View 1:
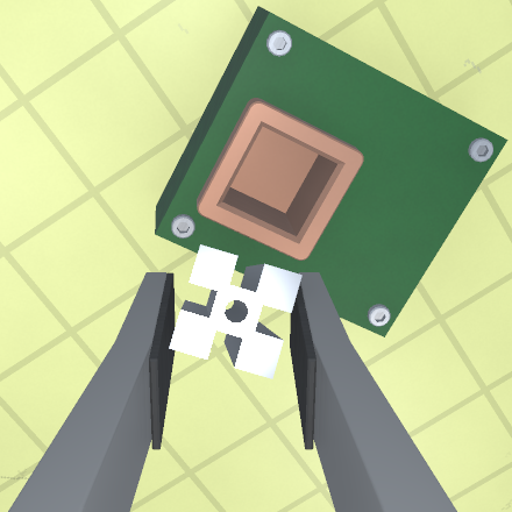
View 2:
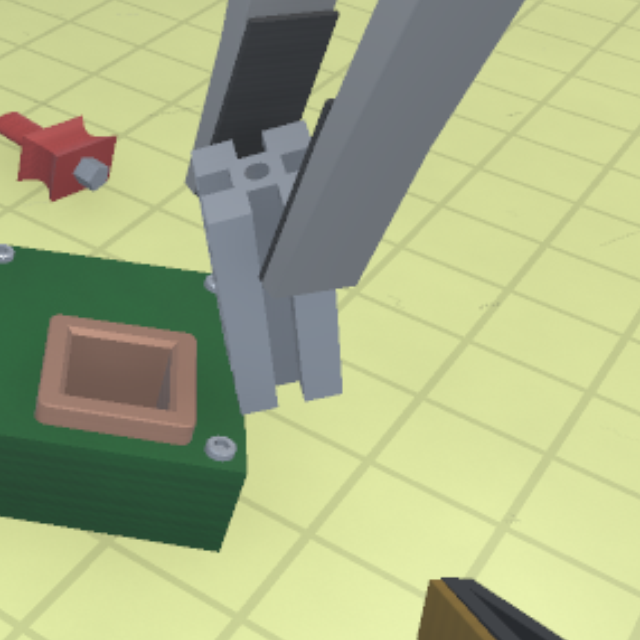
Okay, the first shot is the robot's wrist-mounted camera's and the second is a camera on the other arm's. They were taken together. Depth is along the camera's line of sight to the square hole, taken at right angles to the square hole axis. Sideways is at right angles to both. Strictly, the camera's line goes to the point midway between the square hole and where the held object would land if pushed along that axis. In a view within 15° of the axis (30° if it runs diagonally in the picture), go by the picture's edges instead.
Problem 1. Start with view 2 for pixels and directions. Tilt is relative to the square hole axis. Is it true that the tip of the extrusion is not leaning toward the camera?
Yes
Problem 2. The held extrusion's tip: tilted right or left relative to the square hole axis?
Right
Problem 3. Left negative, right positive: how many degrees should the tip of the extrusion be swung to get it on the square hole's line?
-17.5°
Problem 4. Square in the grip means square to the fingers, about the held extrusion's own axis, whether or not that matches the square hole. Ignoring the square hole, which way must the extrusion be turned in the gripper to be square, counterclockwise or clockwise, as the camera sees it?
It must be turned counterclockwise in the gripper.
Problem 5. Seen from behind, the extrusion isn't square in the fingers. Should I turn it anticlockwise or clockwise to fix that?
anticlockwise
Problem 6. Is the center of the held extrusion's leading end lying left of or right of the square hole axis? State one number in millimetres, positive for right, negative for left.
32
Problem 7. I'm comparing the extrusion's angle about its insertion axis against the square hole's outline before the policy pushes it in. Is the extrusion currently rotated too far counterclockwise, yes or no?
Yes.
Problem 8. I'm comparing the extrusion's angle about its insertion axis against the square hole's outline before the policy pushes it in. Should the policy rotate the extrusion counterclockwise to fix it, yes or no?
No.
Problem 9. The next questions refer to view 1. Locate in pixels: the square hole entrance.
(280, 184)
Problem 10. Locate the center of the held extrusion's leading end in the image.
(225, 301)
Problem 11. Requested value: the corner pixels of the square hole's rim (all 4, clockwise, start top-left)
(263, 127), (338, 165), (297, 238), (222, 203)
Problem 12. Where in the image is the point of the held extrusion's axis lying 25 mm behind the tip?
(229, 305)
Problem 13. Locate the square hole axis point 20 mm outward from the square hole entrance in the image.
(293, 209)
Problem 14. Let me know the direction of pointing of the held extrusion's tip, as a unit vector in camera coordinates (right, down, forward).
[-0.05, 0.10, 0.99]
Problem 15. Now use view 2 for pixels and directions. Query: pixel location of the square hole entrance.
(120, 367)
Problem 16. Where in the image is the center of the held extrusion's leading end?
(281, 368)
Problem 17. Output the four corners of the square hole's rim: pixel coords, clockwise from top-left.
(73, 329), (172, 344), (170, 407), (65, 391)
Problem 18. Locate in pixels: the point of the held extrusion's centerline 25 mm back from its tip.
(271, 285)
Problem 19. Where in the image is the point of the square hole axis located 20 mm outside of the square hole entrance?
(137, 289)
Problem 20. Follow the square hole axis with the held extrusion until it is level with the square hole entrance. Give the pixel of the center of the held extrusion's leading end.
(274, 388)
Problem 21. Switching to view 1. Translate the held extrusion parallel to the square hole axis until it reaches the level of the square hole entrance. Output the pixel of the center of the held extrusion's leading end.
(223, 292)
